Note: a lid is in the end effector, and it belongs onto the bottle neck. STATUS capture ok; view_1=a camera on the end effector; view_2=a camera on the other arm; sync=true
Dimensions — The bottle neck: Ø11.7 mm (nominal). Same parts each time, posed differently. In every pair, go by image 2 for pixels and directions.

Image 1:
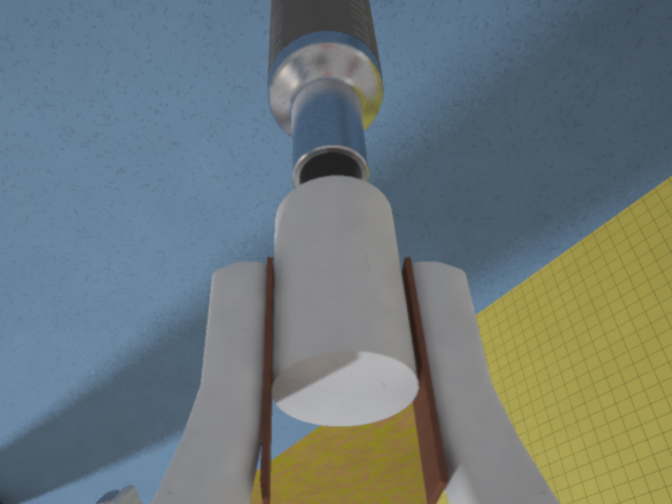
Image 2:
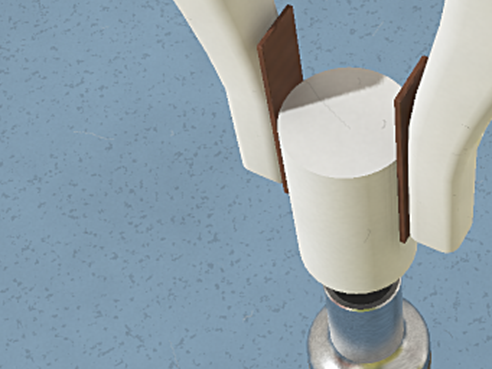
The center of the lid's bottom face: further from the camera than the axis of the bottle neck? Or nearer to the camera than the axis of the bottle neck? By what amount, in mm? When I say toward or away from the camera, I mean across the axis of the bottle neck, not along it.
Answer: 0 mm
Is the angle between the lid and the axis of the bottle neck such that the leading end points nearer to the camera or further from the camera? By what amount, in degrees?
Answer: 0.0°
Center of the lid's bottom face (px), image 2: [358, 243]
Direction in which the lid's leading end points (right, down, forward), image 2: [0.05, 0.51, 0.86]
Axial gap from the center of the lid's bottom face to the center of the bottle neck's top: 9 mm

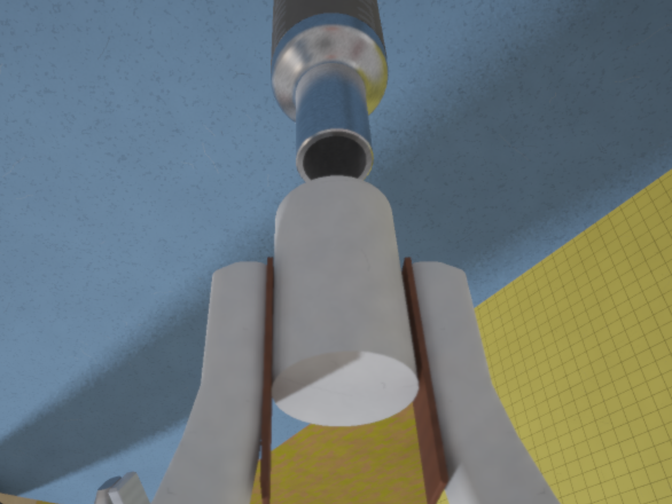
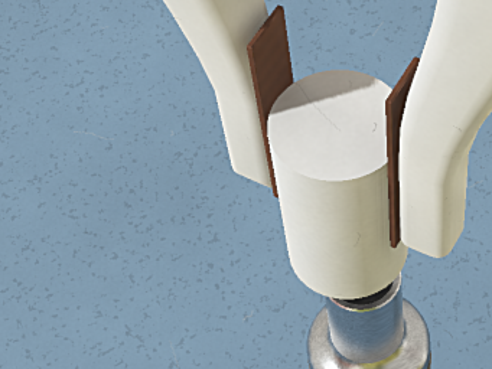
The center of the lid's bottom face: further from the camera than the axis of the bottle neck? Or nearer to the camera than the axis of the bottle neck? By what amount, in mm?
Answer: Nearer, 1 mm
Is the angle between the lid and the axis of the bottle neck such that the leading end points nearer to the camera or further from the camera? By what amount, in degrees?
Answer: Nearer, 0.6°
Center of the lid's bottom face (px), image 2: [348, 248]
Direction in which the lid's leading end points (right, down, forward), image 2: [0.04, 0.52, 0.85]
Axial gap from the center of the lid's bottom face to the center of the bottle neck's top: 10 mm

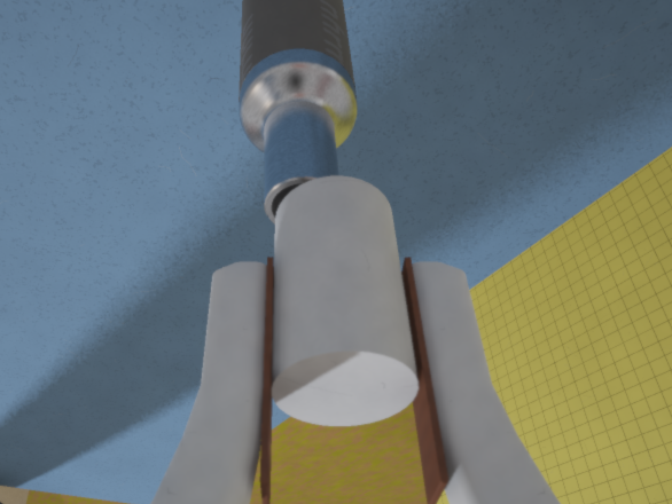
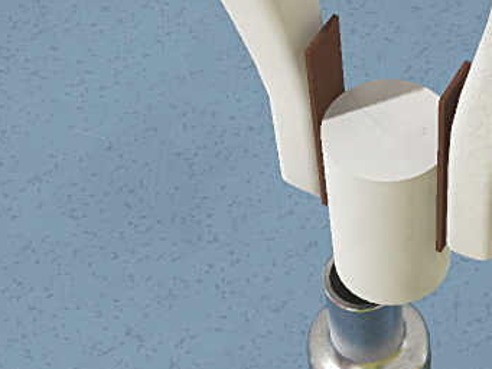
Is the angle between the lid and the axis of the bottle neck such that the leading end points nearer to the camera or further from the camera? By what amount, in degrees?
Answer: Nearer, 3.8°
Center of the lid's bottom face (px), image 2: [392, 257]
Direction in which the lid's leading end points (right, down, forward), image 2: [0.04, 0.56, 0.82]
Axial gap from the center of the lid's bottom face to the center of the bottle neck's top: 5 mm

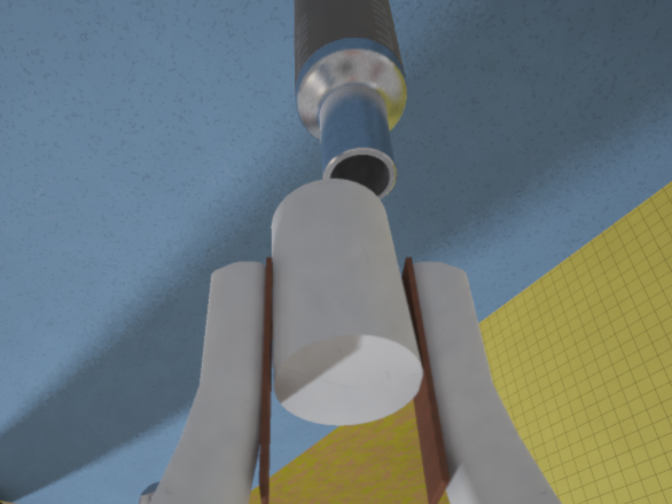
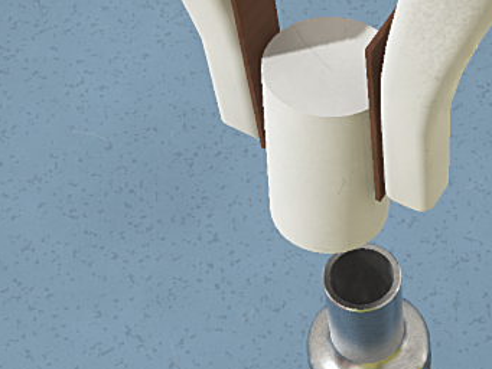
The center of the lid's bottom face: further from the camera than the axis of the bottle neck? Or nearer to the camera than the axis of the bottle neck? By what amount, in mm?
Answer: Further, 5 mm
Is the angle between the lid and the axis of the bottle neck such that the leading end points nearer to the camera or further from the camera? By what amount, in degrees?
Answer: Nearer, 3.5°
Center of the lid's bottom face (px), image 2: [329, 206]
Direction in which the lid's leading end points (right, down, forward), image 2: [-0.03, 0.57, 0.82]
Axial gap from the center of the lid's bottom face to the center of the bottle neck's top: 13 mm

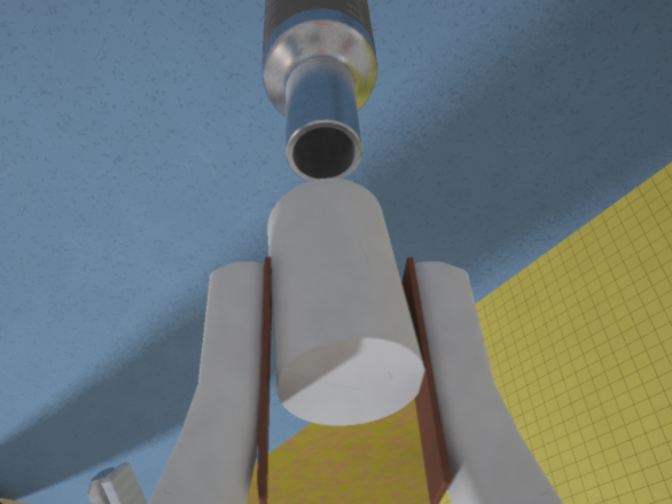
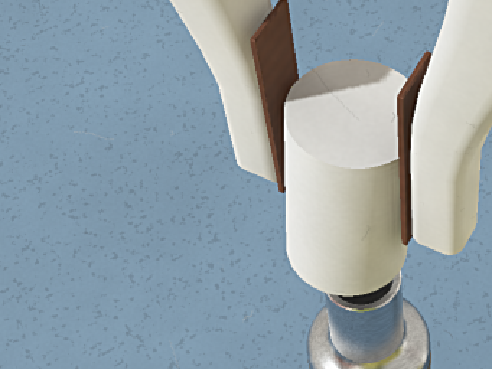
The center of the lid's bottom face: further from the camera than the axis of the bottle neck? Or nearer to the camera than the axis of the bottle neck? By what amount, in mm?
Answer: Nearer, 2 mm
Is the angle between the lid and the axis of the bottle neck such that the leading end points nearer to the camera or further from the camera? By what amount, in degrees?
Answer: Nearer, 2.0°
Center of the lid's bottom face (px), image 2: [346, 245]
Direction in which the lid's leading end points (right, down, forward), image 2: [-0.05, 0.54, 0.84]
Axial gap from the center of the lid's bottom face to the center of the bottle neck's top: 13 mm
